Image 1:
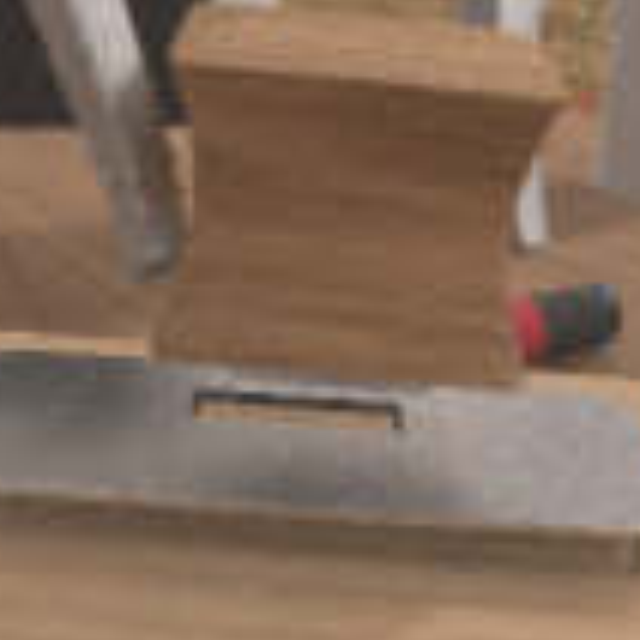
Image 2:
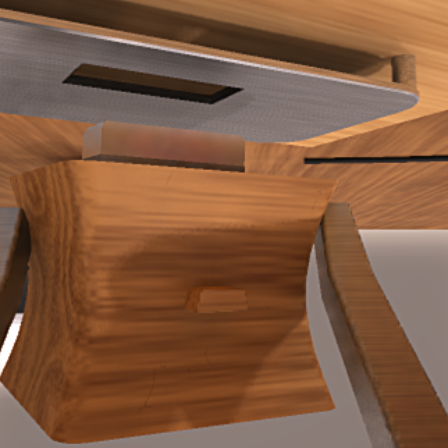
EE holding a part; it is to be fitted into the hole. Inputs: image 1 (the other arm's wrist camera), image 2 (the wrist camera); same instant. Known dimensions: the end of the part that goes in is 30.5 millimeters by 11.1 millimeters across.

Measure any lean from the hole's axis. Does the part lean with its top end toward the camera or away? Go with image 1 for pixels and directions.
toward
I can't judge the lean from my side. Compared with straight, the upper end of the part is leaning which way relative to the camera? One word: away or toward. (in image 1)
toward
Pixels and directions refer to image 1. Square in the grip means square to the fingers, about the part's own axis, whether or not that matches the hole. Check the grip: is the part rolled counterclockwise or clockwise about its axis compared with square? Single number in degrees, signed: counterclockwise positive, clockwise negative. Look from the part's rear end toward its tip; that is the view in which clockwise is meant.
-29
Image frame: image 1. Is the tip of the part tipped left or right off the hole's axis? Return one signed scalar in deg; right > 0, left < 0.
-1
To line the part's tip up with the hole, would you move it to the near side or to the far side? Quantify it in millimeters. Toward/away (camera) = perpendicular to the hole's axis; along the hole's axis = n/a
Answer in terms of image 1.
far side, 3.9 mm
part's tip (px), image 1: (330, 374)
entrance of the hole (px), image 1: (297, 410)
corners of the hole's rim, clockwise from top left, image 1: (200, 390), (393, 404), (397, 430), (196, 415)
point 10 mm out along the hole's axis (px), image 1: (302, 349)
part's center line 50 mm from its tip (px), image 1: (366, 50)
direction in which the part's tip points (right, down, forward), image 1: [-0.11, 0.93, 0.36]
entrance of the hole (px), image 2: (154, 85)
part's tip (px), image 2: (165, 131)
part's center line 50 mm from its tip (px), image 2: (157, 386)
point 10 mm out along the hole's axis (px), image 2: (153, 136)
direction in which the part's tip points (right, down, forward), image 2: [0.03, -1.00, 0.07]
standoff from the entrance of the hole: 7.7 mm
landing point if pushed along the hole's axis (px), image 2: (166, 94)
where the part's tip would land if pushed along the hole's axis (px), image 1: (325, 421)
